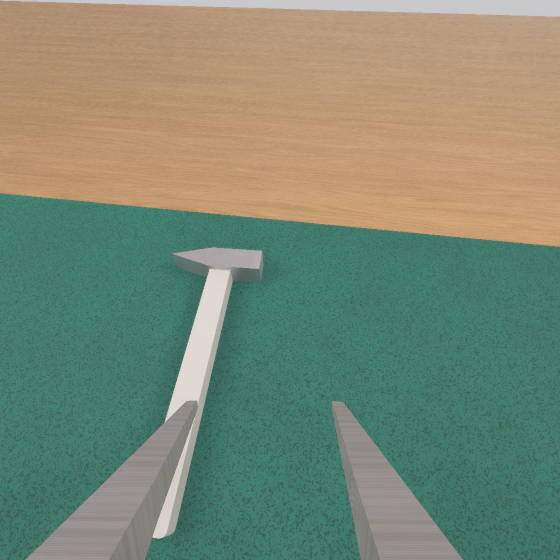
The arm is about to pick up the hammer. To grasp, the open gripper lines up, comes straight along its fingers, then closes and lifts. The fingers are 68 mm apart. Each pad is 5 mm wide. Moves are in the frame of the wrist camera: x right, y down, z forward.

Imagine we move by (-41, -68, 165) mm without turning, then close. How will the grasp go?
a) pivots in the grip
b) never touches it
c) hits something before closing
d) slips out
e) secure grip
e

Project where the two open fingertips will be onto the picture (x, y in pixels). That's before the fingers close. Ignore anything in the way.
(201, 274) and (266, 274)

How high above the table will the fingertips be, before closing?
10 mm

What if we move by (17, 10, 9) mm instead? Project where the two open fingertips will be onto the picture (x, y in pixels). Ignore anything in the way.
(234, 415) and (361, 416)

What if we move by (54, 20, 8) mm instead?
(303, 435) and (431, 436)

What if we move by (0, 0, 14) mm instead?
(204, 393) and (327, 394)

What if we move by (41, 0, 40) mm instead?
(278, 378) and (385, 378)

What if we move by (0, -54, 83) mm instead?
(226, 291) and (313, 291)

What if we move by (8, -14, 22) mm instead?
(221, 363) and (338, 364)

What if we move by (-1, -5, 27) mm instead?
(208, 377) and (322, 377)

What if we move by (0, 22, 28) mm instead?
(210, 422) and (323, 422)
